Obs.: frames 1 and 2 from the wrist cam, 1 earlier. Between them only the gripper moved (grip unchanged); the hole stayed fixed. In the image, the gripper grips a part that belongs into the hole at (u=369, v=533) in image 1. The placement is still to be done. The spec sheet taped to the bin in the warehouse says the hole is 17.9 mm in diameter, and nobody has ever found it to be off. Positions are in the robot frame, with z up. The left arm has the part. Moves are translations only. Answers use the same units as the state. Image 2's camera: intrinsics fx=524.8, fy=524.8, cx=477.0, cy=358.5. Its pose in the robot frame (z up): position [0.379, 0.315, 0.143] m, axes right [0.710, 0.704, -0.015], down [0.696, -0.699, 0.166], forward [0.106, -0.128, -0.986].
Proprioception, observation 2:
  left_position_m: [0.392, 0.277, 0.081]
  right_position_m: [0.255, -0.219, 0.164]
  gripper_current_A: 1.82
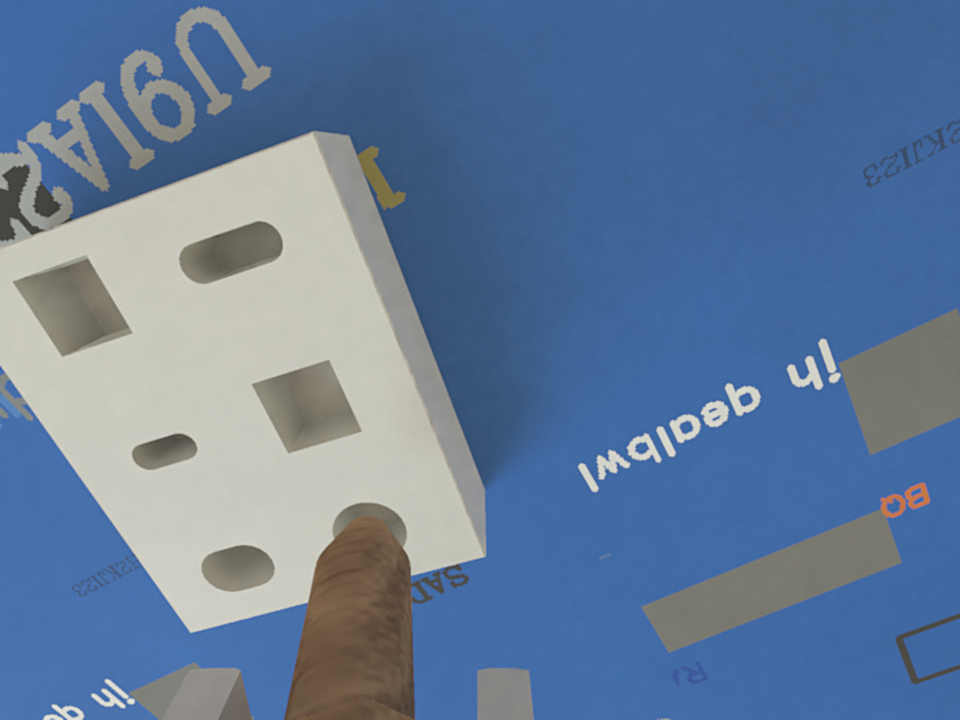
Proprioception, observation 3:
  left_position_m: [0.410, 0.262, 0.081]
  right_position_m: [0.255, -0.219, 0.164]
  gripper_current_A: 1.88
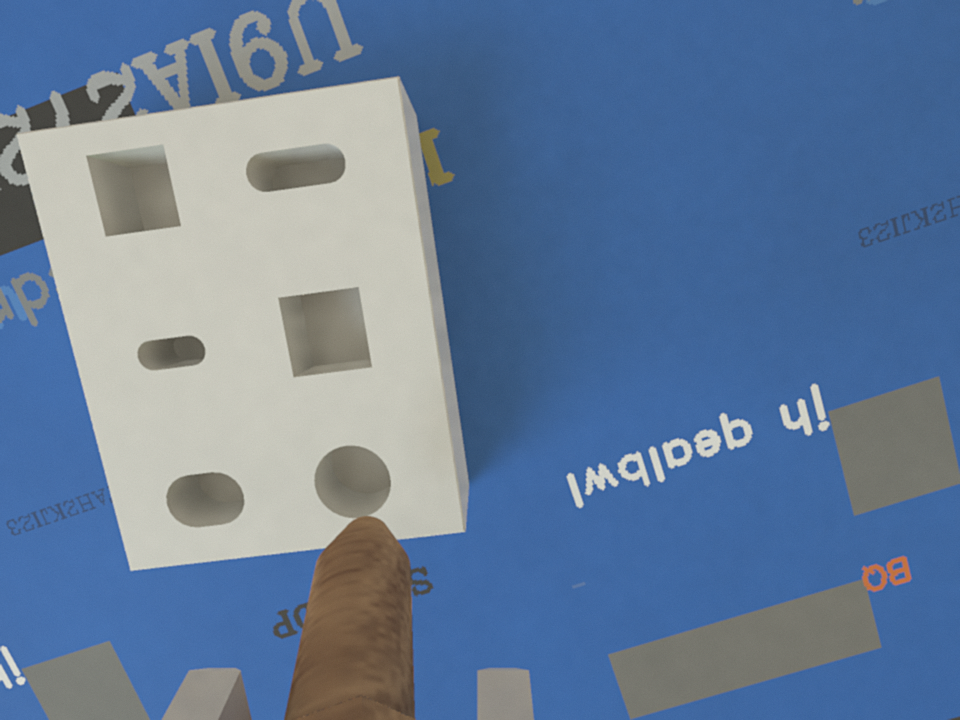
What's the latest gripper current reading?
1.88 A
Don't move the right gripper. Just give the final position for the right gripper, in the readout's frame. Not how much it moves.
[0.255, -0.219, 0.164]
